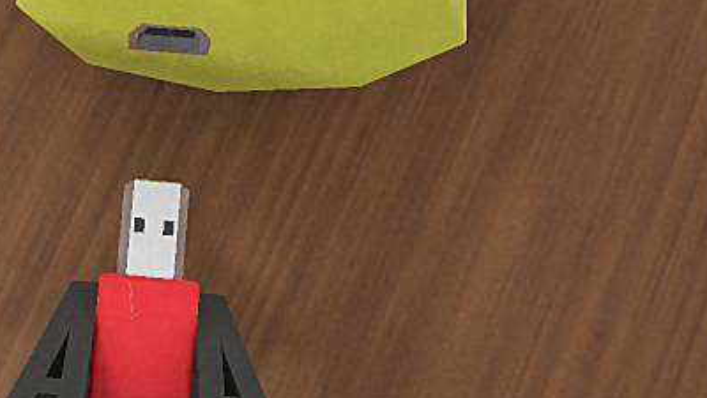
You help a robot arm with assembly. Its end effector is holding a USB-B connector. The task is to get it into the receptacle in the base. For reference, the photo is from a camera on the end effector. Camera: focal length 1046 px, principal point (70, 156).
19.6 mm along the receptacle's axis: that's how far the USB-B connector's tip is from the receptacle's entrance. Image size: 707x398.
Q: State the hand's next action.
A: It's lined up and straight, so push it straight in.

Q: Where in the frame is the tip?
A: (156, 186)

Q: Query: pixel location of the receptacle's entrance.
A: (169, 39)

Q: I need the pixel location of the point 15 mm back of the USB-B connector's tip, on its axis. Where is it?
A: (146, 307)

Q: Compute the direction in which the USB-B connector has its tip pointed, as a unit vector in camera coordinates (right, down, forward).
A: [0.10, -0.97, 0.23]

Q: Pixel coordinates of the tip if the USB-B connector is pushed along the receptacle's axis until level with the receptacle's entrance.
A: (169, 39)
